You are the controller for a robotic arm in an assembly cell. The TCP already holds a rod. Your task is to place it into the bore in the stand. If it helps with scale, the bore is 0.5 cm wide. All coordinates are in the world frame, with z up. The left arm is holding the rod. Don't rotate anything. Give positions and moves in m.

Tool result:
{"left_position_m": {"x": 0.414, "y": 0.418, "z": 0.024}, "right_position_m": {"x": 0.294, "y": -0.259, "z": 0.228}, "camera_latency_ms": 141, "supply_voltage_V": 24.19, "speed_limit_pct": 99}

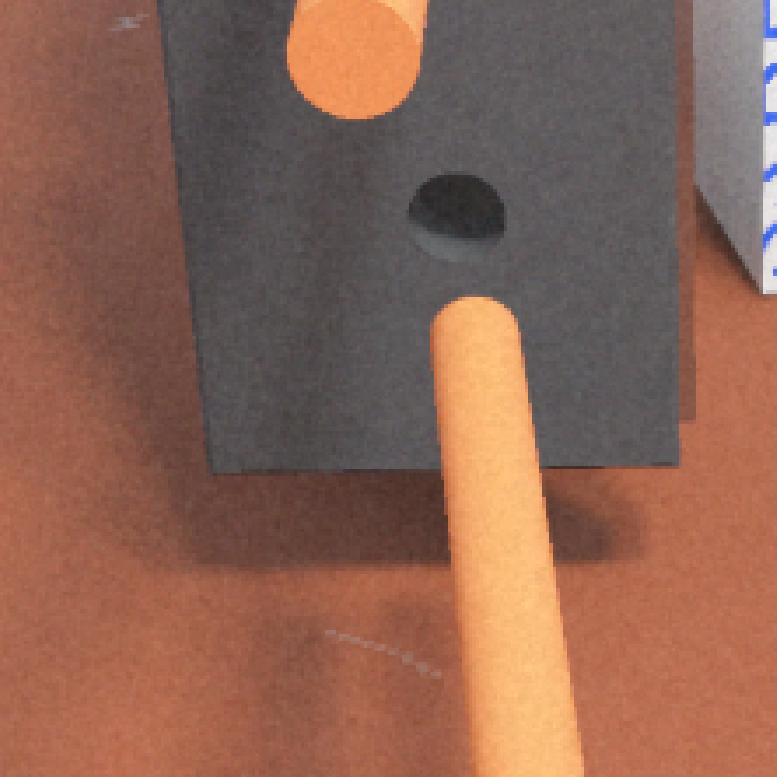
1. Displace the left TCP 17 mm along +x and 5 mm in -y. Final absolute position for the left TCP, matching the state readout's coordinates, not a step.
{"x": 0.431, "y": 0.413, "z": 0.024}
